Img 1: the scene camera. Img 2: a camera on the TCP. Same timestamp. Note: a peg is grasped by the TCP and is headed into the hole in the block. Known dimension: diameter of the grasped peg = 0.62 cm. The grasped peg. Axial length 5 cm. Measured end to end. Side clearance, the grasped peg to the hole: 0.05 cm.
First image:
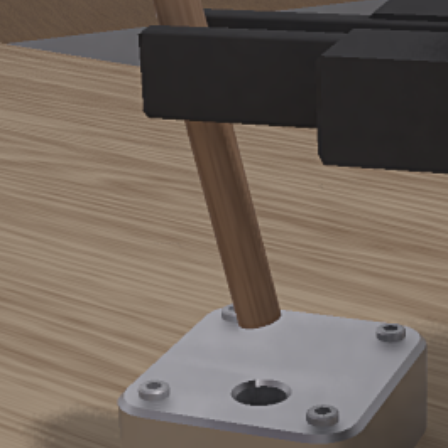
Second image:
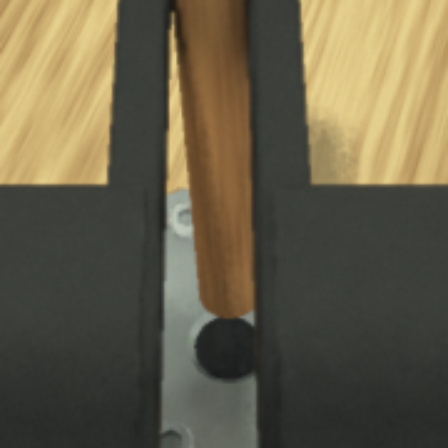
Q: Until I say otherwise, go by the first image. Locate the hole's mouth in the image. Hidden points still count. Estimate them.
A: x=261, y=392

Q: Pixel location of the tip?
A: x=259, y=319

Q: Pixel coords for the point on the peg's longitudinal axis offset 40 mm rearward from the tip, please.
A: x=188, y=45

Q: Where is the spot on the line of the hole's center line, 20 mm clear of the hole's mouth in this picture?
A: x=255, y=260

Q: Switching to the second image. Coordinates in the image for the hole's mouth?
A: x=229, y=344

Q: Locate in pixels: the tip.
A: x=230, y=292

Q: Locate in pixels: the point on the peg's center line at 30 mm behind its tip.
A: x=213, y=59

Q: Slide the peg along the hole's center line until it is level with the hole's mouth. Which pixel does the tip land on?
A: x=228, y=346

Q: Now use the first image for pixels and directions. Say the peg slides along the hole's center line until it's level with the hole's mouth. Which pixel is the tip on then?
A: x=263, y=392

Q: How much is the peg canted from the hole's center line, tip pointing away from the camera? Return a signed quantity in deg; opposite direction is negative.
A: -1

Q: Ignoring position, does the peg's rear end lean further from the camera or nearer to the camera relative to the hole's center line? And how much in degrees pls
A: further, 1°

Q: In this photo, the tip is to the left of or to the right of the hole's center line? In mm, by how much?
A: right, 0.2 mm

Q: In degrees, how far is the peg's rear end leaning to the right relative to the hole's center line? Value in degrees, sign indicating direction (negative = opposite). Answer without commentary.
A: -11

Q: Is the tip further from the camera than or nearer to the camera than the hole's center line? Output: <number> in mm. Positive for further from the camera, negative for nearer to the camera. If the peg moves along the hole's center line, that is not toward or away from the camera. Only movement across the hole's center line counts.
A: -0.1

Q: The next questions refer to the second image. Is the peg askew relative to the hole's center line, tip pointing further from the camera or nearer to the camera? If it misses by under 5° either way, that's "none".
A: nearer

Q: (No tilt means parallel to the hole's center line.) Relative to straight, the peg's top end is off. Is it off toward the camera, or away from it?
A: away
